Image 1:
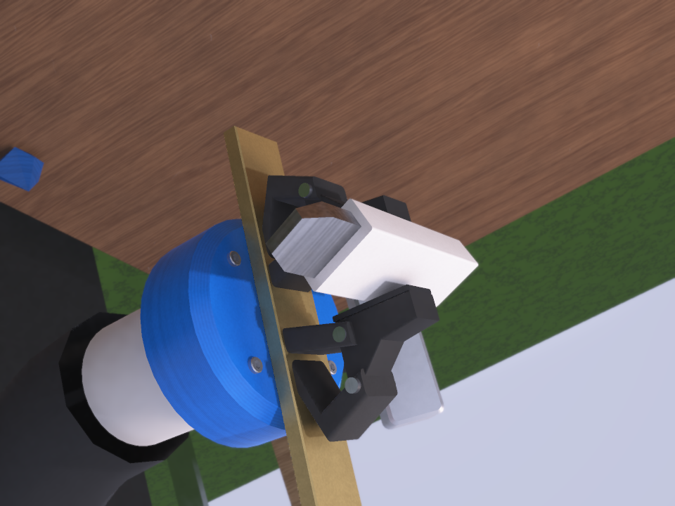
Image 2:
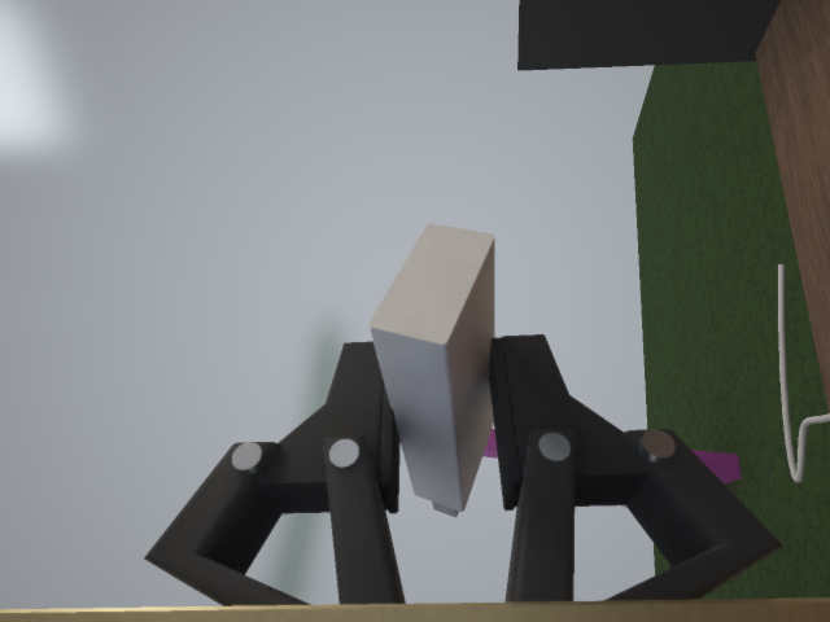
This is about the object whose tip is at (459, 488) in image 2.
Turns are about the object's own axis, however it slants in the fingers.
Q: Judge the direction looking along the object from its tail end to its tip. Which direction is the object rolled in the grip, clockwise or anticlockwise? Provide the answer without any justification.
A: Clockwise
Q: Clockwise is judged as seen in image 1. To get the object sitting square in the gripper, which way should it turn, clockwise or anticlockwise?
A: Clockwise
